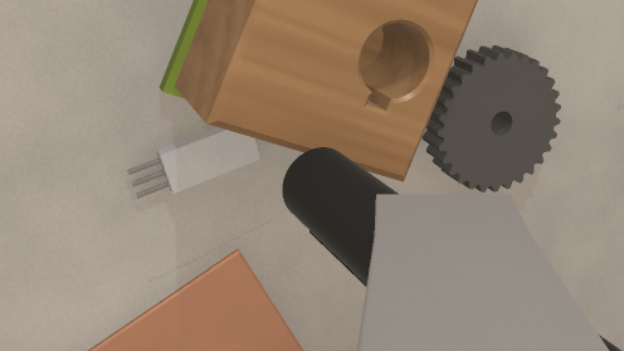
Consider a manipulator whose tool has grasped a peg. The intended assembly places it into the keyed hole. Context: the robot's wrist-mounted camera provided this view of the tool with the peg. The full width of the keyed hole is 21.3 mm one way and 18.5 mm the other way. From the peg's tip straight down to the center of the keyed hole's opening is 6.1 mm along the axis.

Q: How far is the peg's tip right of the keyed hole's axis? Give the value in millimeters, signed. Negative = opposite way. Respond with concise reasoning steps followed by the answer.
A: Leading end at (317, 183), keyed hole at (397, 62)
Gap along the axis ≈ 6.1 mm
Pushed straight in, it lands at (308, 174)
Its miss has a component of 90.7 px left
Scale that way ≈ 3.95 px/mm
Offset = 90.7 / 3.95 = 23.0 mm
Answer: -23.0

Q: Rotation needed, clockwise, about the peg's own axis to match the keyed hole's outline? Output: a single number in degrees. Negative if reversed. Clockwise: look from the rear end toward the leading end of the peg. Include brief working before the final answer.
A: Across its leading end, its midline runs from (282, 190) to (351, 177)
Matched to the keyed hole, that would run from (285, 175) to (349, 192)
So it's rolled about 24° counterclockwise
Answer: 24

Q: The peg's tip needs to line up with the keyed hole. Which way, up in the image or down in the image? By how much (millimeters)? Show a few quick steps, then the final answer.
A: Leading end at (317, 183), keyed hole at (397, 62)
Gap along the axis ≈ 6.1 mm
Pushed straight in, it lands at (308, 174)
Its miss has a component of 99.8 px down in the image
Scale that way ≈ 4.05 px/mm
Offset = 99.8 / 4.05 = 24.6 mm
Answer: up, 24.6 mm

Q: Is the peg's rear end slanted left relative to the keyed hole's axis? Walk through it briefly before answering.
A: Leading end at (317, 183)
20 mm back along its center line: (358, 216)
If it were straight, that would be at (352, 217)
The difference has a component of 5.4 px right
At about 4.54 px/mm, that's 5.4 / 4.54 = 1.2 mm
Its rear end leans asin(1.2 / 20) = 3° that way, so its leading end points left
Answer: no
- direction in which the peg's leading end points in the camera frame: [-0.48, -0.22, 0.85]
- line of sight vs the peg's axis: 32°
